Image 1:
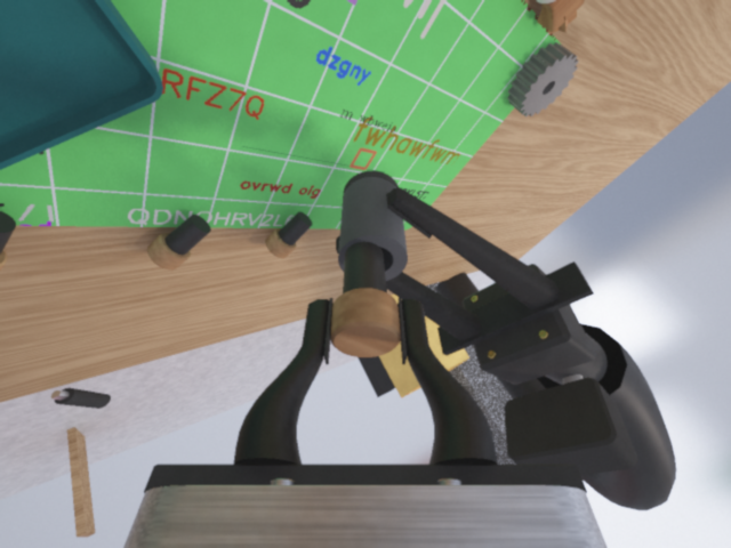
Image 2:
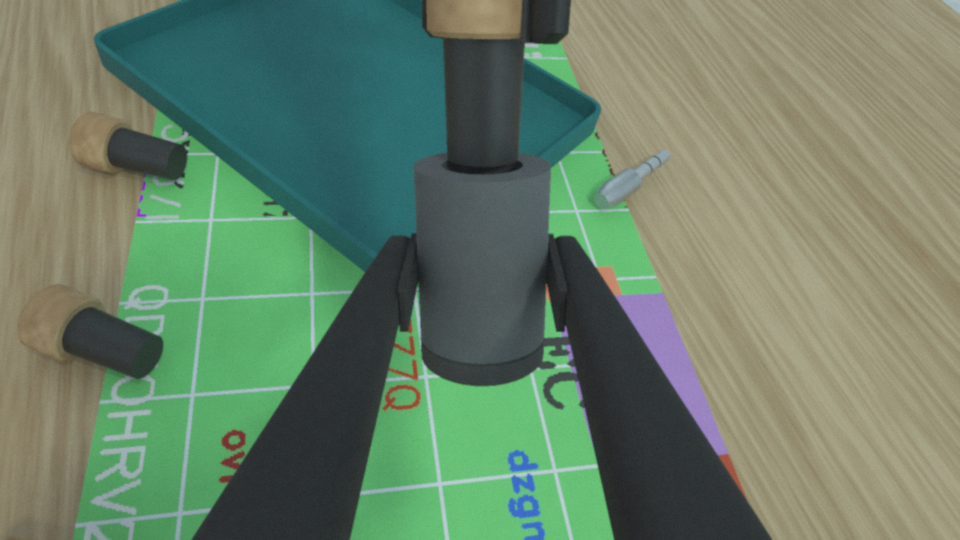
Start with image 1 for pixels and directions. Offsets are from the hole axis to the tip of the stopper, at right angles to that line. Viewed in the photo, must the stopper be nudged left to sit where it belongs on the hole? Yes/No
No
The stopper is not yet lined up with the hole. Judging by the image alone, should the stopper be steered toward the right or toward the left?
Toward the right
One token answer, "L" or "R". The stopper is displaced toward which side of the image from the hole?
L
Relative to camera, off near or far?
Near
